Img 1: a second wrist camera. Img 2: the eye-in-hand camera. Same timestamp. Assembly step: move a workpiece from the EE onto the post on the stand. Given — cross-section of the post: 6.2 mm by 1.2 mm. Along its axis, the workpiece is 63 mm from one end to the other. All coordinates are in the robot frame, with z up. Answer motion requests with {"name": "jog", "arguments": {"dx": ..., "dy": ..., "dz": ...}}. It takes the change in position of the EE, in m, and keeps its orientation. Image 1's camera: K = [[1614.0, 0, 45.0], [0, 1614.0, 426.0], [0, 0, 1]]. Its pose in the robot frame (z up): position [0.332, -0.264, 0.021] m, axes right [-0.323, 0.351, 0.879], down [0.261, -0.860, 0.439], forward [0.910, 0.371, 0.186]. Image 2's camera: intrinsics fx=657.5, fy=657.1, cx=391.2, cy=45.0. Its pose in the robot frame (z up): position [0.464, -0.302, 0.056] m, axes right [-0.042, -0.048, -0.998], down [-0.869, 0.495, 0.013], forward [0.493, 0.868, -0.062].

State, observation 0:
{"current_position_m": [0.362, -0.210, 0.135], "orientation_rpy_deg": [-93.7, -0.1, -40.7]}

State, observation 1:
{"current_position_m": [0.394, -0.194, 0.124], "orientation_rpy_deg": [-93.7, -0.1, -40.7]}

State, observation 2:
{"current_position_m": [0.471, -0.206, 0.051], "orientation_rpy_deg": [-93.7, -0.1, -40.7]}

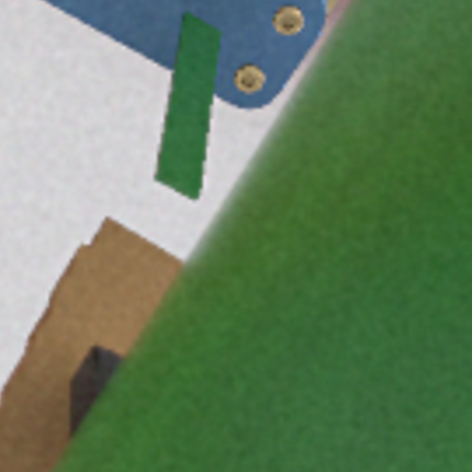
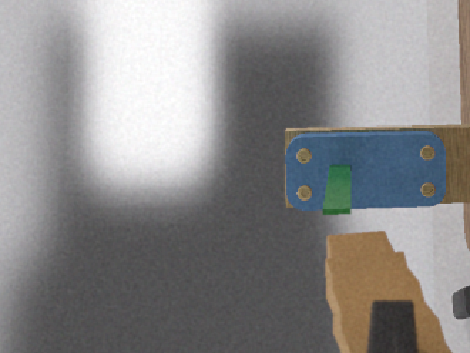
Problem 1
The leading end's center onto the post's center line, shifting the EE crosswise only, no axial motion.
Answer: {"name": "jog", "arguments": {"dx": 0.001, "dy": 0.000, "dz": 0.004}}
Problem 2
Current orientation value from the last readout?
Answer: [-93.7, -0.1, -40.7]
